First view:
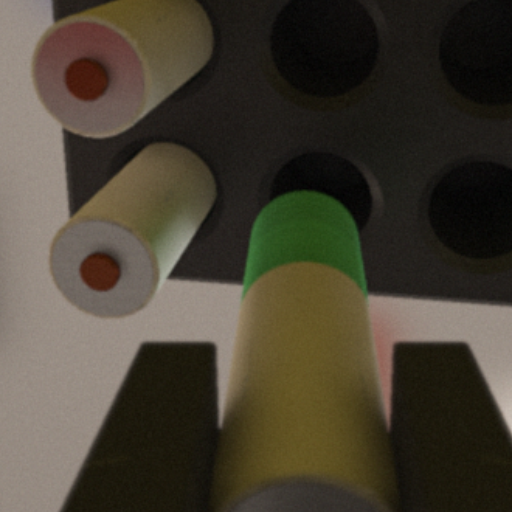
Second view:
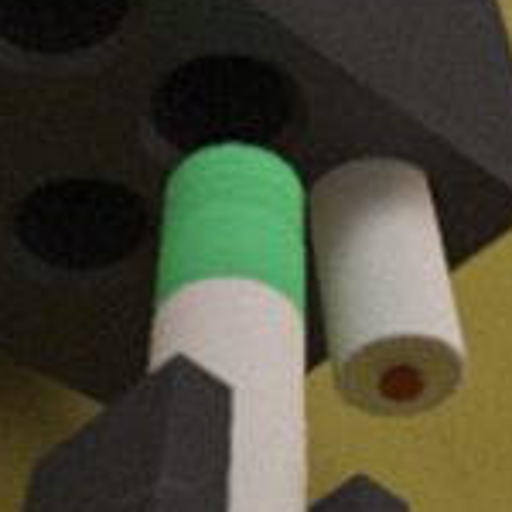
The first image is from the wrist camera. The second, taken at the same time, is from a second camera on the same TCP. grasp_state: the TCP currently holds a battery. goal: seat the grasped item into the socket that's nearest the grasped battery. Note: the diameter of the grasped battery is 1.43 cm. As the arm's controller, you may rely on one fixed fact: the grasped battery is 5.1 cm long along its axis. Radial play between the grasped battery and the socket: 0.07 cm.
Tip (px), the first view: [304, 239]
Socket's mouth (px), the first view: [319, 204]
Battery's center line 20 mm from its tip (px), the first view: [304, 321]
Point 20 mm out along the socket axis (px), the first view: [301, 268]
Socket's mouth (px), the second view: [222, 118]
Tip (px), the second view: [234, 196]
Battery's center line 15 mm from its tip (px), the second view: [230, 295]
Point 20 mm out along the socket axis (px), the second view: [234, 251]
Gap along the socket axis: 11.8 mm
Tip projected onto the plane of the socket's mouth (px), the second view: [227, 121]
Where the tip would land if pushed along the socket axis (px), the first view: [314, 204]
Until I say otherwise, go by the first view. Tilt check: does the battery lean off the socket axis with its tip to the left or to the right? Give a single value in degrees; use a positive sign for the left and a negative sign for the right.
+7
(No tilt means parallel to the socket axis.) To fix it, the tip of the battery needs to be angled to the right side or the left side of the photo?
It needs to be angled to the right side.
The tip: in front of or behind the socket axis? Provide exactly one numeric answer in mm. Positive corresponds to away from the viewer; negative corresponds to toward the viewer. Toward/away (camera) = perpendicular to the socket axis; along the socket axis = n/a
+0.2
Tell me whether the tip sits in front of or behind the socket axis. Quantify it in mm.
0.2 mm behind
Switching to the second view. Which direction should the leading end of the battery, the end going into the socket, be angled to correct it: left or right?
left
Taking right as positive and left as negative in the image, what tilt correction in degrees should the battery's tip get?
-5°
